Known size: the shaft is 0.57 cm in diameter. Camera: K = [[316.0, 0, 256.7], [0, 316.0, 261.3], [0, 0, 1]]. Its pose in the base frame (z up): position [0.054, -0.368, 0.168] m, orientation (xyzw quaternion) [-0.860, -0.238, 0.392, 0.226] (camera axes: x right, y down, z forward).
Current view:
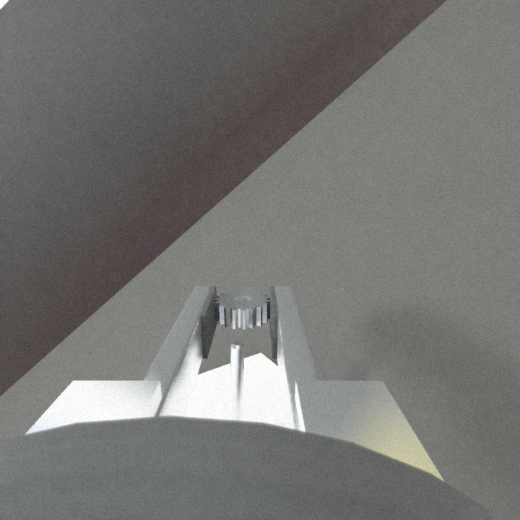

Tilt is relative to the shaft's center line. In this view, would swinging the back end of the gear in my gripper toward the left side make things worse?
Yes

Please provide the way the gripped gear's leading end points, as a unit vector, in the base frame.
[0.02, -0.71, -0.71]

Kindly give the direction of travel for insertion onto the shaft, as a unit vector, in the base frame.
[0.00, -0.73, -0.69]

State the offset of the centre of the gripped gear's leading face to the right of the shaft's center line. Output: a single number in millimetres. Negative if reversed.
1.8

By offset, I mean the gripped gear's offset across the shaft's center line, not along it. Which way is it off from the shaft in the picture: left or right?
Right

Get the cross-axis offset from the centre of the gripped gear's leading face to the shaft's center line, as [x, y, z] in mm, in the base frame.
[1.2, -2.0, 2.1]

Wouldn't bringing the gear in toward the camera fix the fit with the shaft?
Yes

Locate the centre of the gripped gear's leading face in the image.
(242, 316)

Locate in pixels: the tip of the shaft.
(237, 343)

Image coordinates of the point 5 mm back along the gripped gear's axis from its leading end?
(242, 305)

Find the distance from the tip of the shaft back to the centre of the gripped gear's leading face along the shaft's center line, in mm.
10.7

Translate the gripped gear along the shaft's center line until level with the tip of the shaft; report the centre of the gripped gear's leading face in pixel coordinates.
(242, 340)
